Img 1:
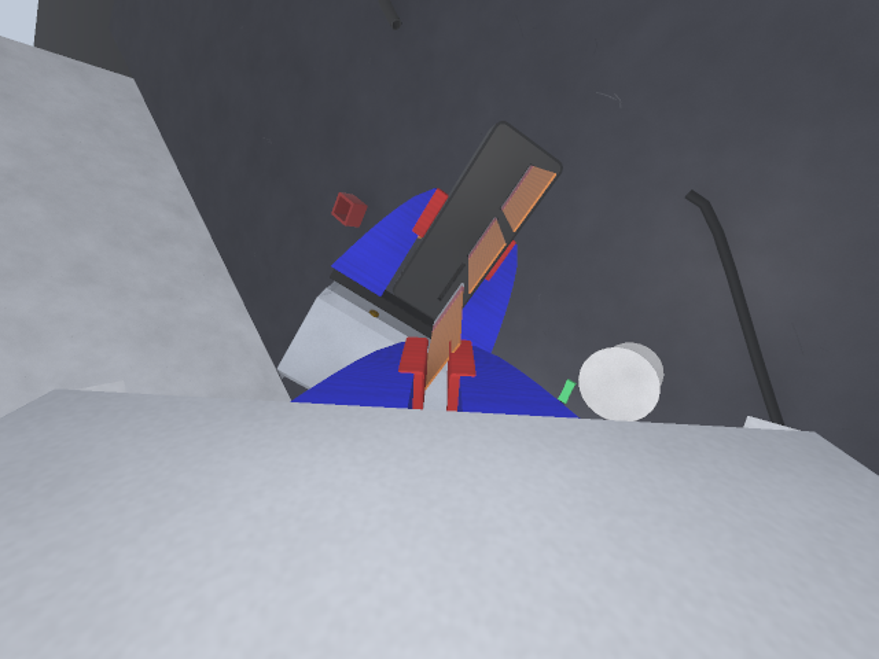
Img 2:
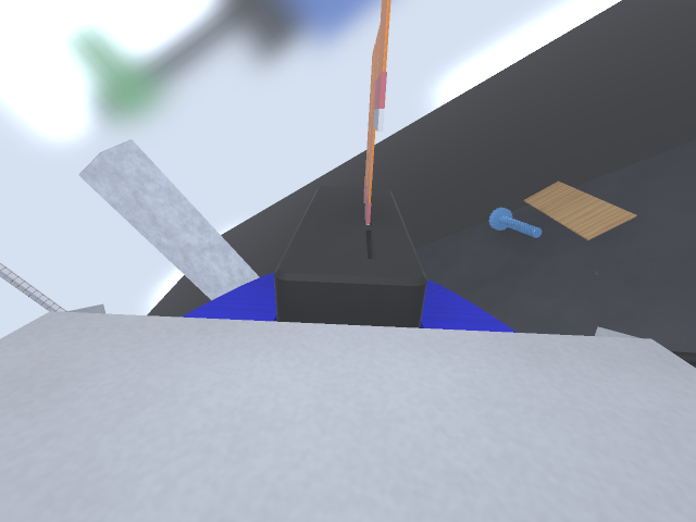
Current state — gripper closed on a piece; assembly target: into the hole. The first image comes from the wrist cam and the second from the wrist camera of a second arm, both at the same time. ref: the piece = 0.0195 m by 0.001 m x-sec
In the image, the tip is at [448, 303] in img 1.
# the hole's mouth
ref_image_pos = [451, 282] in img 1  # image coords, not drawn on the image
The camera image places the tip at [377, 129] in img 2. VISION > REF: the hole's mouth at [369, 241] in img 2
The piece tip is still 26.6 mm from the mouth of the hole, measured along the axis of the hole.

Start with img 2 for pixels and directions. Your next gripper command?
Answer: It's lined up and straight, so push it straight in.

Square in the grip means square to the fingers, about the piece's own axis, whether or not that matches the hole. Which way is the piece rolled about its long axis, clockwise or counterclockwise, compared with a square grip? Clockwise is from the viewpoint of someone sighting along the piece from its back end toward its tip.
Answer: clockwise
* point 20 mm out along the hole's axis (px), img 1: [449, 297]
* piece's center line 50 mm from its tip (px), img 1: [439, 366]
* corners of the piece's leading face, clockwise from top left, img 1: [461, 282], [464, 283], [436, 323], [434, 321]
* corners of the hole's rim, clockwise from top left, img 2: [365, 228], [371, 228], [374, 258], [367, 258]
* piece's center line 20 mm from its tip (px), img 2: [384, 17]
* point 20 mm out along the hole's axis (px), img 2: [375, 160]
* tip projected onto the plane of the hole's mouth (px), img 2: [369, 241]
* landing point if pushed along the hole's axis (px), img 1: [451, 282]
